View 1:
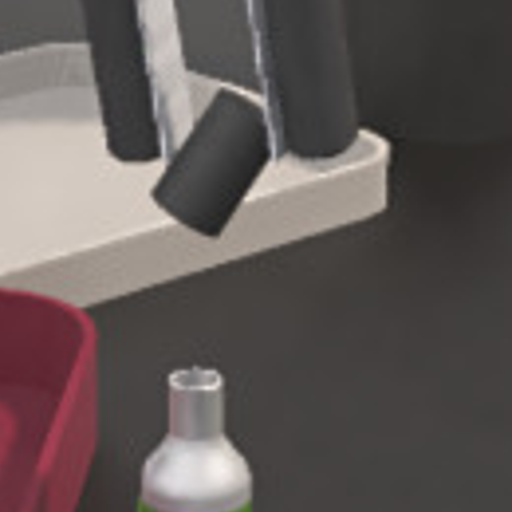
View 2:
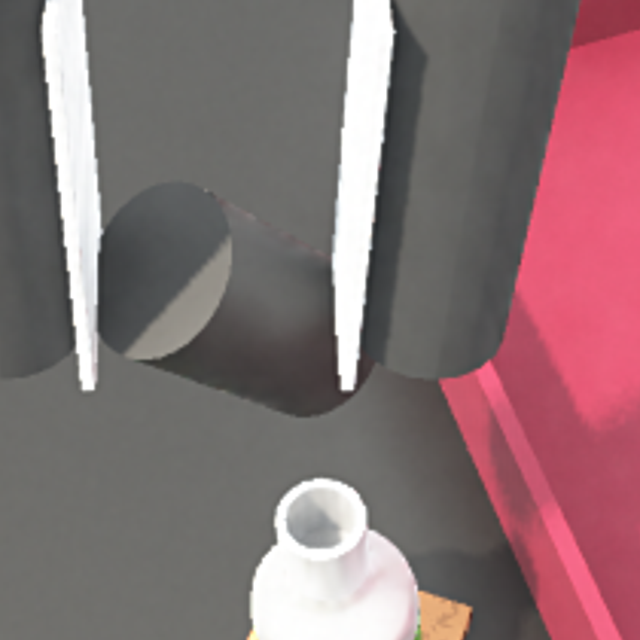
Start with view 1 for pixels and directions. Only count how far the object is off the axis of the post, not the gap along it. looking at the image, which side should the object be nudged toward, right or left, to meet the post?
right
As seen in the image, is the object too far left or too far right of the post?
Too far left
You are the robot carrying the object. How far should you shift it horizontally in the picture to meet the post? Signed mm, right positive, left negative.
+2.2 mm
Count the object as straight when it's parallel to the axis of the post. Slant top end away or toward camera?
toward
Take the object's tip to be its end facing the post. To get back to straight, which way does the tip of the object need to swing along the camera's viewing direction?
Away from the camera
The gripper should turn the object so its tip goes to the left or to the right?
So the tip goes to the right.
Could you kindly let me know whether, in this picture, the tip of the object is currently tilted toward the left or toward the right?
The tip is tilted toward the left.
